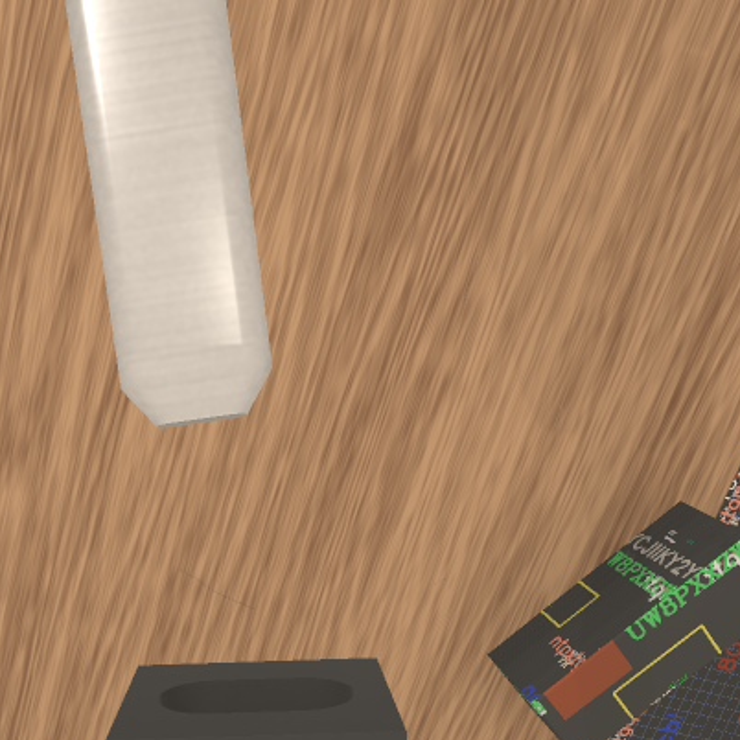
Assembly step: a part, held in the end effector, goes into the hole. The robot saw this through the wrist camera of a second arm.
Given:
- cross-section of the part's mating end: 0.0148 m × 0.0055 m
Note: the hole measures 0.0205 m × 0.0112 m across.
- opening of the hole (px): (256,694)
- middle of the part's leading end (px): (202,420)
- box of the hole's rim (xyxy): [158, 677, 354, 713]
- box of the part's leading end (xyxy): [157, 413, 247, 427]
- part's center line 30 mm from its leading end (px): (158,95)
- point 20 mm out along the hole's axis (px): (248,501)
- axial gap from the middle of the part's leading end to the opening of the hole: 27.9 mm
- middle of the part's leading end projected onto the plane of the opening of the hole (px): (215,694)
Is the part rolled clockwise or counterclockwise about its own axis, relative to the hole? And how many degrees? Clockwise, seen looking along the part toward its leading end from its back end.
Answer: clockwise, 1 degree
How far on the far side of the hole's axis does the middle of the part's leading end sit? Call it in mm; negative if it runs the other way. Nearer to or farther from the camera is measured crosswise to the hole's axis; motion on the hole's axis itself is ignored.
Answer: 0.6
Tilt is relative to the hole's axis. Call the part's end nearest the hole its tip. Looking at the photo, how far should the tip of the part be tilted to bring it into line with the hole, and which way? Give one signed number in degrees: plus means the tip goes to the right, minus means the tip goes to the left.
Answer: -5°
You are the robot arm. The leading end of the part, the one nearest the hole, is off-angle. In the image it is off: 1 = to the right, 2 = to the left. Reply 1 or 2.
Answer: 1
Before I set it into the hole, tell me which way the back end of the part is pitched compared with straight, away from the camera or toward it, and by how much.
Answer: Away from the camera by 9°
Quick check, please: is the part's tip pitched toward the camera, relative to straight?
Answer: Yes
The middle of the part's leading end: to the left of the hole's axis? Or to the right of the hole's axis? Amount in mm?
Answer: left, 4.2 mm
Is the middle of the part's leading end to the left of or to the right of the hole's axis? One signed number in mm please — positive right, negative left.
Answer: -4.2
